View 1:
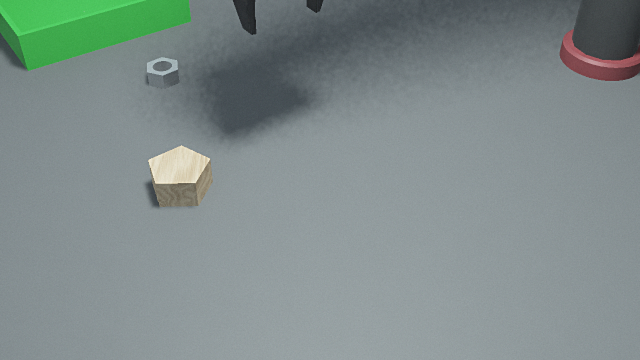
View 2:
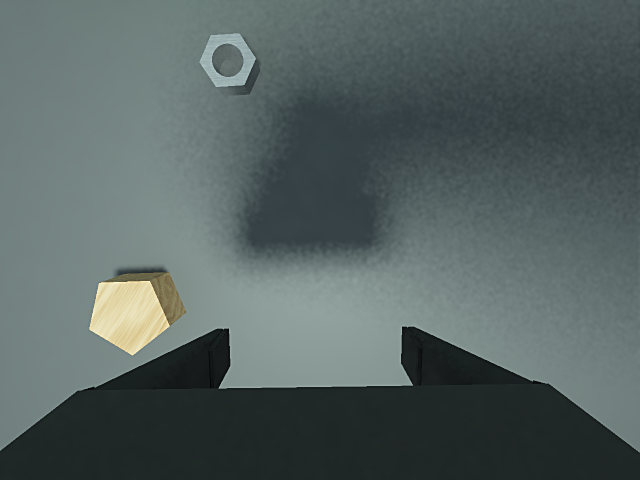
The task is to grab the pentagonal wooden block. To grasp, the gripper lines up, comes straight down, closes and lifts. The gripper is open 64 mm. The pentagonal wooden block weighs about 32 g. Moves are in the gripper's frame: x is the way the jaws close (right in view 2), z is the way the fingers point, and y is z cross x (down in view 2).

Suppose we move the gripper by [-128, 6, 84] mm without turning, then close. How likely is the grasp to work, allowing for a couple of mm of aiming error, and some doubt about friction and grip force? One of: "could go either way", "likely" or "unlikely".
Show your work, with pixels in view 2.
Open fingertips: [68, 296] and [167, 295]
Their height above the table: 35 mm
Way in: clear.
Between the pads: nothing. They close 8 mm short of it.
Answer: unlikely

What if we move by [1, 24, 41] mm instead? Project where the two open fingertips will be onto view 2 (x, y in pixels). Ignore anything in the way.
[255, 355] and [379, 353]

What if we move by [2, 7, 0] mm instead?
[237, 365] and [406, 363]
